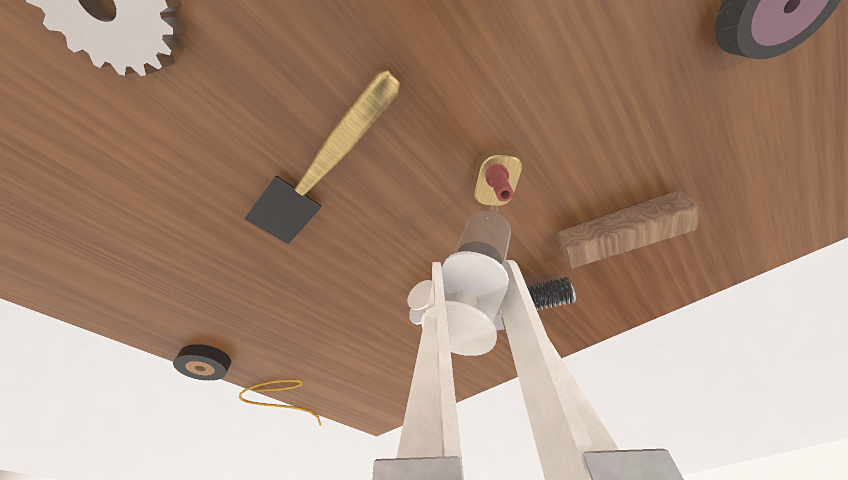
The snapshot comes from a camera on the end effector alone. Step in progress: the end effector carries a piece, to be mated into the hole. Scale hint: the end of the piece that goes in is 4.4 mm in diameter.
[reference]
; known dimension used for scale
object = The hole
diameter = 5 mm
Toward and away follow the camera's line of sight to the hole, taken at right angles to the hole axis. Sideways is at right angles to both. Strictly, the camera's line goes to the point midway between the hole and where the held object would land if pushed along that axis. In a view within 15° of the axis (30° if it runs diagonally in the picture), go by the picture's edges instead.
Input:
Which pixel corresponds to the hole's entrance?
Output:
[505, 194]

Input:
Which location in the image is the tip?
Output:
[494, 207]

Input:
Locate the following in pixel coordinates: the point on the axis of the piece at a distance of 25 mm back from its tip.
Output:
[486, 235]

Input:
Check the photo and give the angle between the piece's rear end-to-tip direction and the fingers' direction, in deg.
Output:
20.1 degrees

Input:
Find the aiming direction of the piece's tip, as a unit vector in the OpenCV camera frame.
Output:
[0.31, -0.60, 0.74]

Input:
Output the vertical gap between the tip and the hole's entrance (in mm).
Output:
1 mm

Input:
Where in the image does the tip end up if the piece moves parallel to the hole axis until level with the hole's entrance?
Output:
[494, 206]

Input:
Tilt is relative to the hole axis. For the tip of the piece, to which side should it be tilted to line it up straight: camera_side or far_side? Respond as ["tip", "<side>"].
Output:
["tip", "camera_side"]

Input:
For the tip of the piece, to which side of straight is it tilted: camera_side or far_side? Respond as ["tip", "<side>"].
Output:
["tip", "far_side"]

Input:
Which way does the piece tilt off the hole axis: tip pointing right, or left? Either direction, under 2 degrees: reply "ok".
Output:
right

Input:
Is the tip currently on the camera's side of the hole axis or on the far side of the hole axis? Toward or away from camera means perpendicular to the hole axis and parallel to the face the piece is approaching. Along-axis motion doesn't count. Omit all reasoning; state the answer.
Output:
far side

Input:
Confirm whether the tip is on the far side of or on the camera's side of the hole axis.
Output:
far side
